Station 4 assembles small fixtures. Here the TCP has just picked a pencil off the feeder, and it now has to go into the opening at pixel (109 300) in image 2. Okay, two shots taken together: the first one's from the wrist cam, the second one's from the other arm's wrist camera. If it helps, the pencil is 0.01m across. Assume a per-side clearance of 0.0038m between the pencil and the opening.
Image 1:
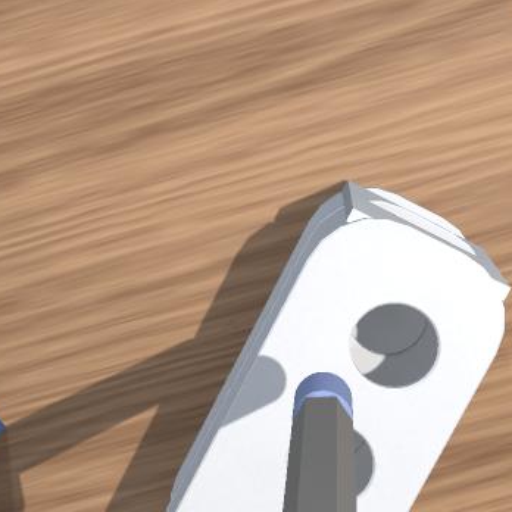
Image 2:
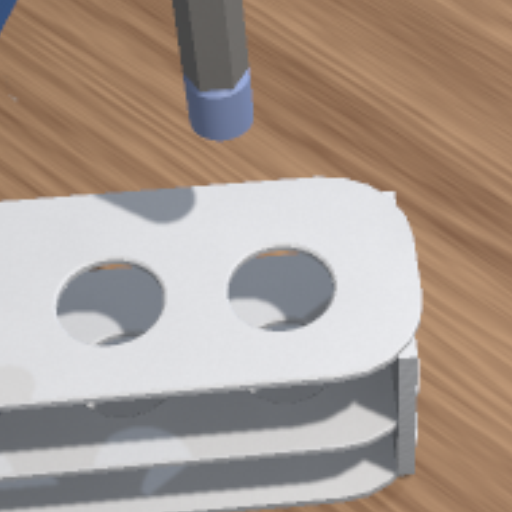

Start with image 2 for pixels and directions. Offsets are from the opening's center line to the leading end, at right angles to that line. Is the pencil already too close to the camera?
No

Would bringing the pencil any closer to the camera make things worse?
No

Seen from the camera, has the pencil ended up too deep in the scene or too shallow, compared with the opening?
Too deep

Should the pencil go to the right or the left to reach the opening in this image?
The left

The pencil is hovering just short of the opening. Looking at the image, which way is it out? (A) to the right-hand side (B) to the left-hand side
A

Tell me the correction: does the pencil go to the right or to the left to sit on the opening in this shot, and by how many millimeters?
To the left, 22 millimeters
